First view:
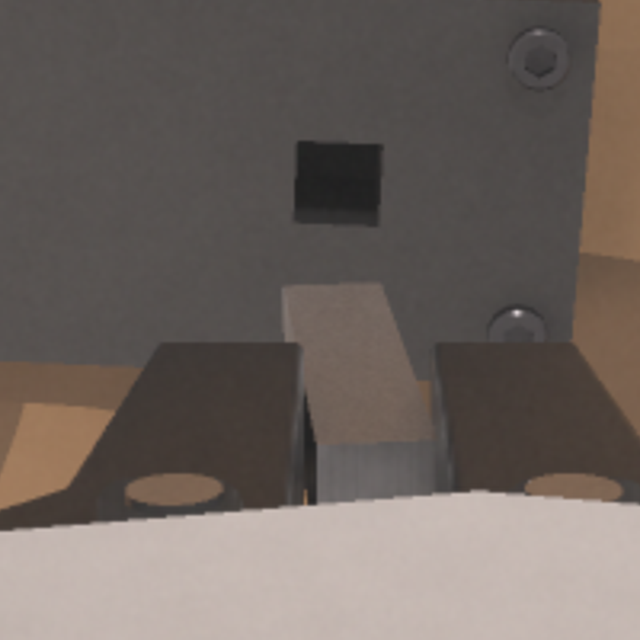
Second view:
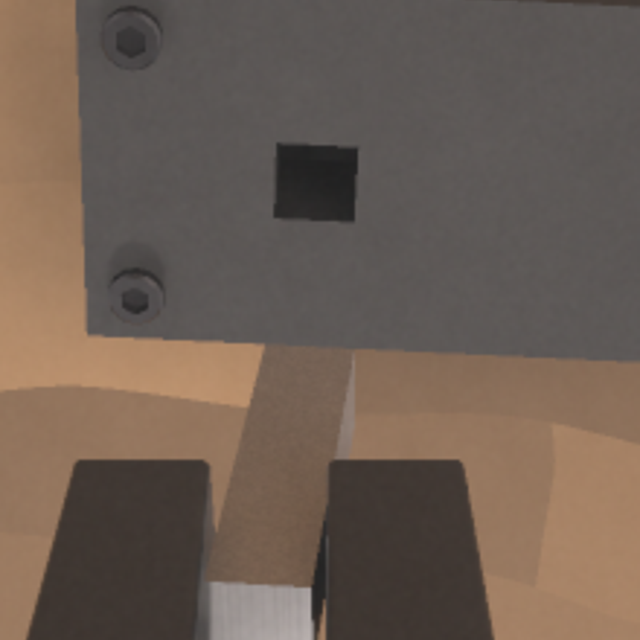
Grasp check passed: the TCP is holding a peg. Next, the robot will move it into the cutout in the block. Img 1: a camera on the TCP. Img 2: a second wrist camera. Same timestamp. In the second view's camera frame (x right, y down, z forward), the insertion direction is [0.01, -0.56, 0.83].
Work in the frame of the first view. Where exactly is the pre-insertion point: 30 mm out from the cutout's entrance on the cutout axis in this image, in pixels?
[337, 295]
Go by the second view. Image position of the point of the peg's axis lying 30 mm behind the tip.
[261, 614]
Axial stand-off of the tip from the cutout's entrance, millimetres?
39.3 mm
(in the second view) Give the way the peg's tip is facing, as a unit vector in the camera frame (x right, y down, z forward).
[0.10, -0.59, 0.80]
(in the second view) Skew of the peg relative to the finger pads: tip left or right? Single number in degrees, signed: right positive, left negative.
6
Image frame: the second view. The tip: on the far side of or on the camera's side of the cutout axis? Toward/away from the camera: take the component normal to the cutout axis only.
Far side
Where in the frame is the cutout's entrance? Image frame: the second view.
[315, 183]
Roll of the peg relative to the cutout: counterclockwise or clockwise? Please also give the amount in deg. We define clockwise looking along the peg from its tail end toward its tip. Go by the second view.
Counterclockwise, 3 degrees
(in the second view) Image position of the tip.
[310, 384]
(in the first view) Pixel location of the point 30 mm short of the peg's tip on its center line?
[375, 490]
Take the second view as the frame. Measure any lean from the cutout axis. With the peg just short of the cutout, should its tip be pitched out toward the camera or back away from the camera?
Back away from the camera
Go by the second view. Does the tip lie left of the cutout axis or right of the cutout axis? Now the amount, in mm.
Right, 0.4 mm
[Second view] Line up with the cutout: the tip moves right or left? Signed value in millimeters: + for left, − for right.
0.4
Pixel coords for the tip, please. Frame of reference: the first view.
[332, 330]
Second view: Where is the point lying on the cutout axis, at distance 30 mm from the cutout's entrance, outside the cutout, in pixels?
[308, 325]
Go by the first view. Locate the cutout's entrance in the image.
[338, 184]
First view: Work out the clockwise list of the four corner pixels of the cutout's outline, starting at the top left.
[296, 140], [383, 144], [378, 226], [293, 222]
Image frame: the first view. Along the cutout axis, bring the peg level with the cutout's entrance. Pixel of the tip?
[334, 177]
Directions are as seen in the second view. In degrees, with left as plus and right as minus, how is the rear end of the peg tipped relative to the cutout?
+5°
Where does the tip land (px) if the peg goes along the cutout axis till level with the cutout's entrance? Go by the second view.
[319, 188]
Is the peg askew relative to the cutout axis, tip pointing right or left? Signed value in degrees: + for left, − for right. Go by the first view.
5
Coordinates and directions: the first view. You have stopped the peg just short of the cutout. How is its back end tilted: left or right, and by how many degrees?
Right, 5°
